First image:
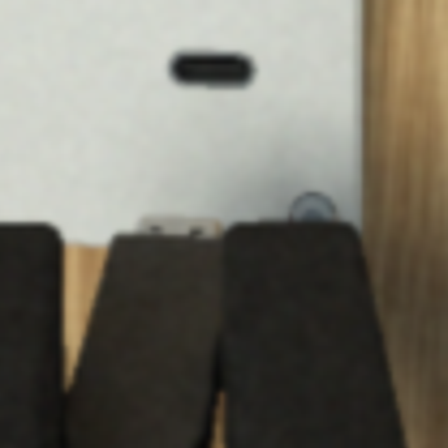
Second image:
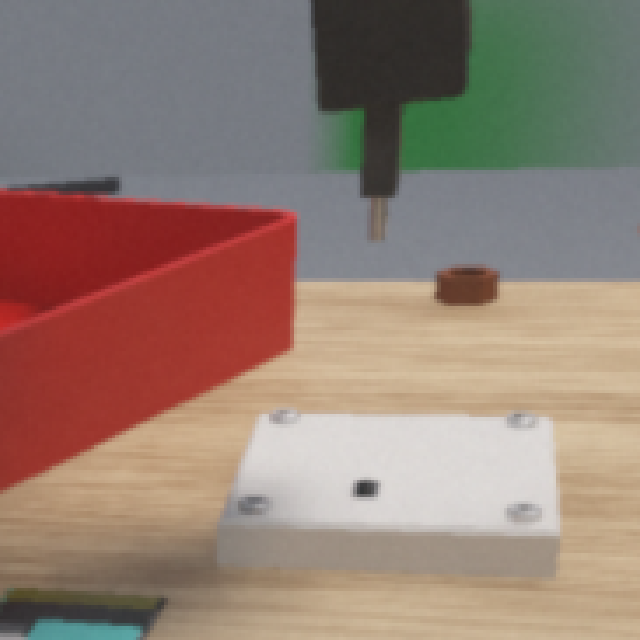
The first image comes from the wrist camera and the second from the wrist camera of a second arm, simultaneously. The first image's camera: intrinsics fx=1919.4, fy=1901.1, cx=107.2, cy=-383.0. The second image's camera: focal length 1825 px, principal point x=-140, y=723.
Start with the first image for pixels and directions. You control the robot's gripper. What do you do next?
It's lined up and straight, so guide it straight in.
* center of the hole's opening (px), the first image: x=211, y=69
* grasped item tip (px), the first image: x=179, y=227
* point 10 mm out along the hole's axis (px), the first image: x=205, y=101
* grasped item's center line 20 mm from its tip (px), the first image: x=158, y=331
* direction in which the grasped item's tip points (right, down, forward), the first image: [0.12, -0.12, 0.99]
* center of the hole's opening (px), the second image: x=365, y=489
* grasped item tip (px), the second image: x=377, y=237
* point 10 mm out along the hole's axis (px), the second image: x=368, y=432
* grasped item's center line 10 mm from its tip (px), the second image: x=380, y=172
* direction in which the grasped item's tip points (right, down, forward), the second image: [0.08, 0.90, 0.44]
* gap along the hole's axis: 42.2 mm
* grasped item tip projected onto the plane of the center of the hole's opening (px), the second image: x=365, y=489
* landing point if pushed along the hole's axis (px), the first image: x=212, y=69
